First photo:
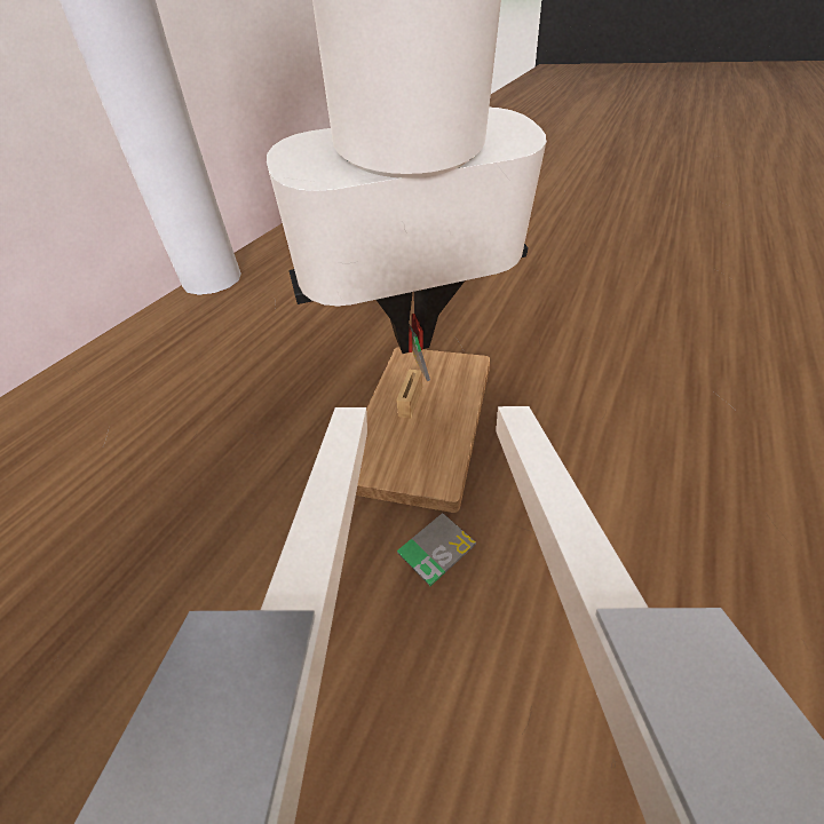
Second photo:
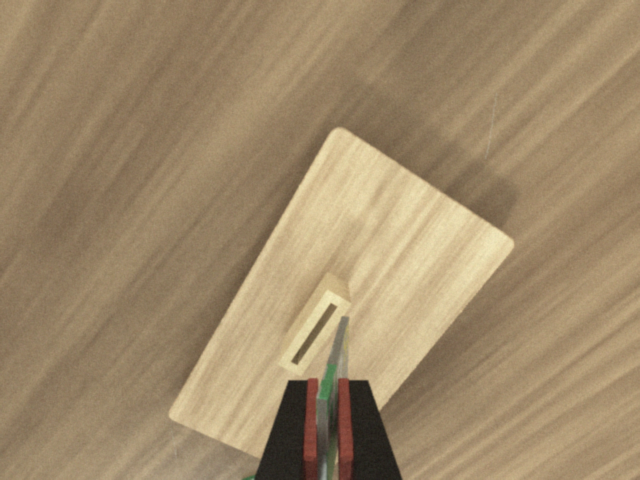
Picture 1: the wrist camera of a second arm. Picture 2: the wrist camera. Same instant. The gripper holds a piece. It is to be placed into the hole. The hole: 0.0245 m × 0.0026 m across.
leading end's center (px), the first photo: [422, 370]
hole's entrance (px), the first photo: [409, 384]
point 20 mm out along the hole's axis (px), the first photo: [407, 359]
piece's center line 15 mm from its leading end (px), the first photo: [416, 350]
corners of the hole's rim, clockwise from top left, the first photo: [412, 372], [416, 373], [406, 398], [402, 397]
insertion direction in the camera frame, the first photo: [0.06, 0.72, 0.69]
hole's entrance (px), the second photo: [313, 335]
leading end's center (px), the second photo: [344, 355]
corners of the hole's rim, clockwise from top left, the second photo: [330, 302], [338, 306], [297, 365], [290, 361]
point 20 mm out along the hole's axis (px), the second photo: [310, 381]
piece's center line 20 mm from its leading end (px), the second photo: [332, 407]
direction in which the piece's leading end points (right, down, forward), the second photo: [0.18, -0.22, 0.96]
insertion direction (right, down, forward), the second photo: [0.00, -0.29, 0.96]
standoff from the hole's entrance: 9.2 mm
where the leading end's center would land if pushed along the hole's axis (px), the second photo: [343, 336]
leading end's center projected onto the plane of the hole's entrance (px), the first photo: [423, 382]
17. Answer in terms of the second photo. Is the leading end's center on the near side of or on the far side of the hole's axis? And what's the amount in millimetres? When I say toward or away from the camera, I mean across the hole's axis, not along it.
0.5 mm to the far side
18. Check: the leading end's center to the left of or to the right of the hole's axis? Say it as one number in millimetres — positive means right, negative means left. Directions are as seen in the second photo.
9.1
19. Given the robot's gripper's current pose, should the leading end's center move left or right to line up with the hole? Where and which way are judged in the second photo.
left
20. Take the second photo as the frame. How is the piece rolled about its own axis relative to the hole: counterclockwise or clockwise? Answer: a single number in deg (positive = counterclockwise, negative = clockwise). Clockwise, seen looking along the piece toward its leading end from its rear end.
31
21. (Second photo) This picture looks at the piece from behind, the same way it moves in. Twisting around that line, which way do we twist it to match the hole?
Clockwise.
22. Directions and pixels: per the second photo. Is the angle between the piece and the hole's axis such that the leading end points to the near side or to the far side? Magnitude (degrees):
4° to the far side
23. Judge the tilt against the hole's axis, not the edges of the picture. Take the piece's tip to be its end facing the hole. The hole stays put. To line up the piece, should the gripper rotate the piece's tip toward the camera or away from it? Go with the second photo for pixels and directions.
Rotate the tip 4° toward the camera.
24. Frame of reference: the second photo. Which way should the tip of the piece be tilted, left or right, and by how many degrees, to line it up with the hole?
Left, 11 degrees
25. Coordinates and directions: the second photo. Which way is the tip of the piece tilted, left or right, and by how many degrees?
Right, 11 degrees
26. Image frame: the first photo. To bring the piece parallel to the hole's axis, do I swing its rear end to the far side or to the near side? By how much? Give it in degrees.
1° to the near side
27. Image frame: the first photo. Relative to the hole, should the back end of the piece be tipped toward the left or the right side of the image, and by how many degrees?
Toward the right side, 11 degrees
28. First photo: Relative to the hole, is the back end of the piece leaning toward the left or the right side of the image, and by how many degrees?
Toward the left side, 11 degrees
